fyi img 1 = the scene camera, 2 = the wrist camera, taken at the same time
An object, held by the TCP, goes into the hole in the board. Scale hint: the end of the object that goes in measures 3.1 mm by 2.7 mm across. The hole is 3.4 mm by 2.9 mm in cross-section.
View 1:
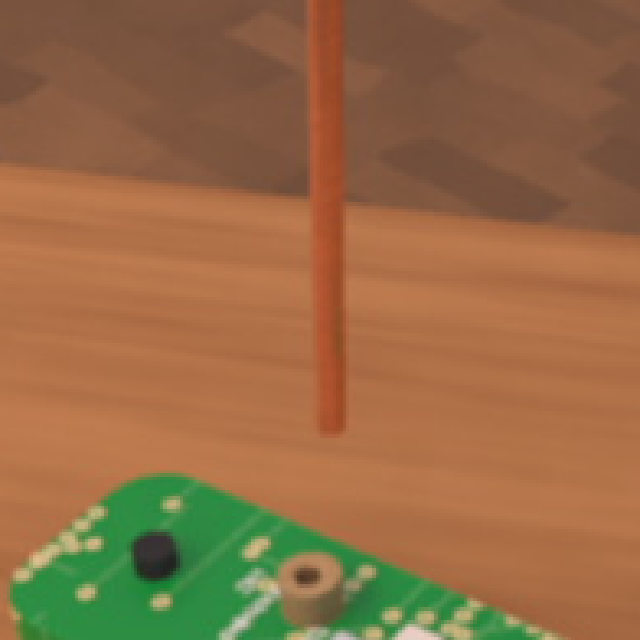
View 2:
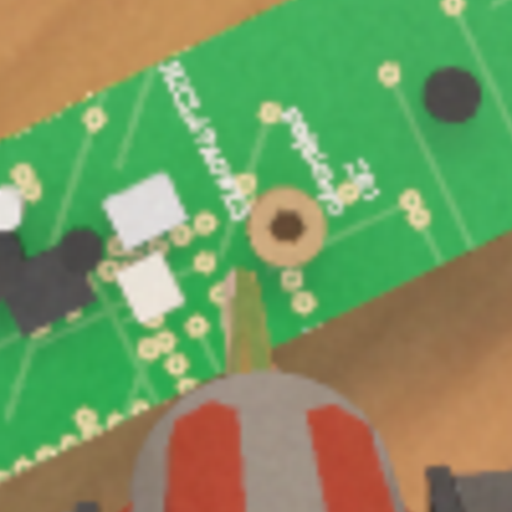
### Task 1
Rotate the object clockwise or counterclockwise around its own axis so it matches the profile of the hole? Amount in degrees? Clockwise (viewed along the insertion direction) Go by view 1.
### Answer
Hard to tell from this view: somewhere between 23° clockwise and 12° counterclockwise. A closer look or another angle would help.
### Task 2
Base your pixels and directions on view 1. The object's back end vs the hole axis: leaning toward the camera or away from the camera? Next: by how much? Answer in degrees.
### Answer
0°
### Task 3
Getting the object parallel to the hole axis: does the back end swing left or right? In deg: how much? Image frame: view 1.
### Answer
left, 5°
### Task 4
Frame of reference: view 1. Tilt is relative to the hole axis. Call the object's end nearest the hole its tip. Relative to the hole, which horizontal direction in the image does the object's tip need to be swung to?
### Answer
Right
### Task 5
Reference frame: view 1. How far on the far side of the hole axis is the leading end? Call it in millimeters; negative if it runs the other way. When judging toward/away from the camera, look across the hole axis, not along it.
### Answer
-3.9
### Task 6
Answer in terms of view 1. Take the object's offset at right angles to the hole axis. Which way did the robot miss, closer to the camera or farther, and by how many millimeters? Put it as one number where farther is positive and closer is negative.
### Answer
-3.9 mm
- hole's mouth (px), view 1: [308, 574]
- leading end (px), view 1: [330, 429]
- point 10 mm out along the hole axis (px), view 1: [298, 503]
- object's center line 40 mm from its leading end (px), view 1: [325, 75]
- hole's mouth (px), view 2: [287, 228]
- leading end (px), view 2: [241, 285]
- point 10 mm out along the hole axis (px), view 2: [294, 238]
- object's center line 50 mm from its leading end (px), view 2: [259, 463]
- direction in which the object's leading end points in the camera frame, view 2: [-0.05, -0.18, 0.98]
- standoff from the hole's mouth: 22.3 mm
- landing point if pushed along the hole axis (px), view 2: [229, 258]
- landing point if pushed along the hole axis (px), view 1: [352, 592]
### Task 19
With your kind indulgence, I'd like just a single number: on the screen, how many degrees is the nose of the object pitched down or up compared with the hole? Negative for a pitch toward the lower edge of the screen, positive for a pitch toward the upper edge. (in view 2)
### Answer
+5°
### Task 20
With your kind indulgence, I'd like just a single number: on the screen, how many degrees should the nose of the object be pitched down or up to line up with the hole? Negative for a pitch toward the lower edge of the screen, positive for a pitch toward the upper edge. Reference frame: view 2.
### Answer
-5°
